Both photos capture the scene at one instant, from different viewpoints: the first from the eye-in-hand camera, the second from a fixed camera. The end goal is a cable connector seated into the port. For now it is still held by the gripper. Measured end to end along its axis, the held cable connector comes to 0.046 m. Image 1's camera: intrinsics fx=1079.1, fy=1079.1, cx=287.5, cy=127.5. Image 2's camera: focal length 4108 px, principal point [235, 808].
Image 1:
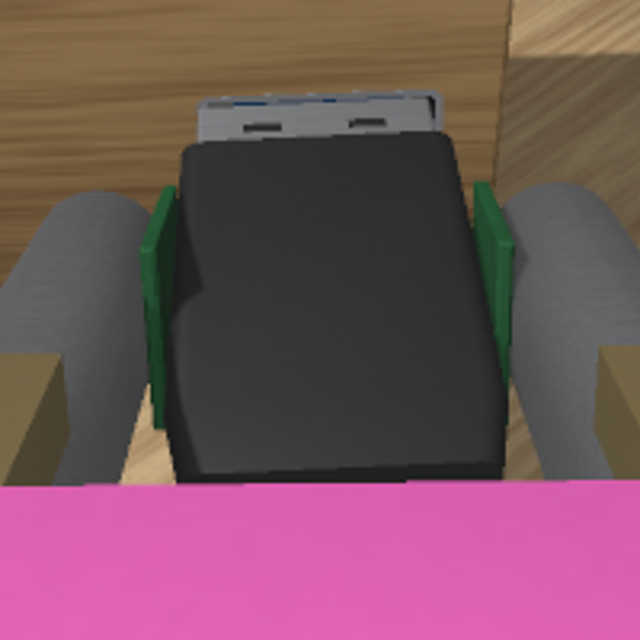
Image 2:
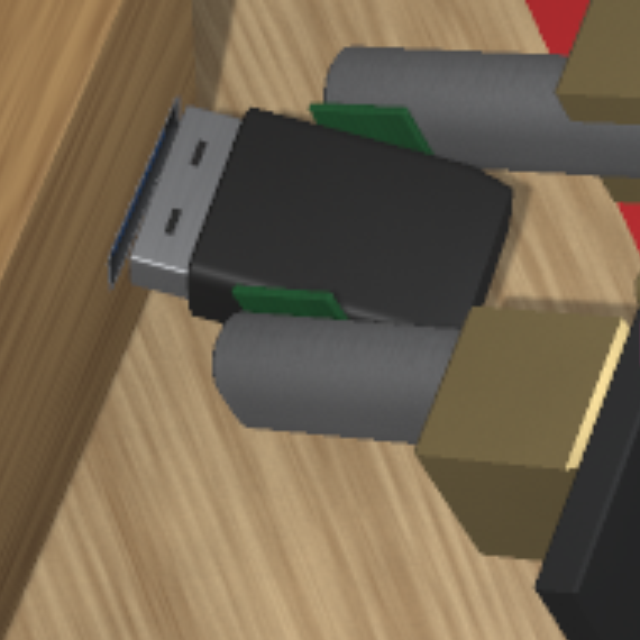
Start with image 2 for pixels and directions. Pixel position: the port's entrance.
[144, 192]
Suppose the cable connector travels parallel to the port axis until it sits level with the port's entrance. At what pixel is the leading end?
[141, 188]
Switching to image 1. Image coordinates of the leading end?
[314, 126]
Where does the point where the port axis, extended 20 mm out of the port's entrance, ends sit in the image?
[322, 257]
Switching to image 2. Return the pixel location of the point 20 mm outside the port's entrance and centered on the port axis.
[282, 235]
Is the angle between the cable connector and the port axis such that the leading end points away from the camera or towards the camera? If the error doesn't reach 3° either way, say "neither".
neither
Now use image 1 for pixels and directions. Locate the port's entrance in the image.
[320, 126]
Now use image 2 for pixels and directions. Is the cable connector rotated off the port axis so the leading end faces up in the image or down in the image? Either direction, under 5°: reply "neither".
neither
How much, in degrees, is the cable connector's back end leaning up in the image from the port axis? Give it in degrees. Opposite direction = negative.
2
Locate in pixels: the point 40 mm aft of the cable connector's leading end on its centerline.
[441, 270]
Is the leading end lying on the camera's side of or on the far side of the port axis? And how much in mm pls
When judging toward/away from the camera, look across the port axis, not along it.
camera's side, 2.2 mm
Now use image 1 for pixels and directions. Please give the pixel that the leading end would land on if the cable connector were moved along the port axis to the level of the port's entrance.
[313, 112]
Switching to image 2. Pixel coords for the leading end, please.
[158, 194]
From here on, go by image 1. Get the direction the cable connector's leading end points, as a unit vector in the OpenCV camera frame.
[-0.03, -0.66, 0.75]
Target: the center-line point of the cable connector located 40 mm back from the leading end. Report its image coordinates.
[336, 439]
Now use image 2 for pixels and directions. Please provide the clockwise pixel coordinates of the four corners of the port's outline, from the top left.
[176, 99], [178, 129], [112, 286], [109, 257]
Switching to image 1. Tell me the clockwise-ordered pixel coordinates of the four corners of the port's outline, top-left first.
[204, 104], [435, 95], [433, 148], [211, 155]
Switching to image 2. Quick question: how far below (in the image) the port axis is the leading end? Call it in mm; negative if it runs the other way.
-0.4
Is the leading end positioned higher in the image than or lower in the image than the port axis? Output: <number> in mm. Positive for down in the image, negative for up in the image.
-0.4
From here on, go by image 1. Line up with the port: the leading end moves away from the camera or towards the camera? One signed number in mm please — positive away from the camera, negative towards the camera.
2.1
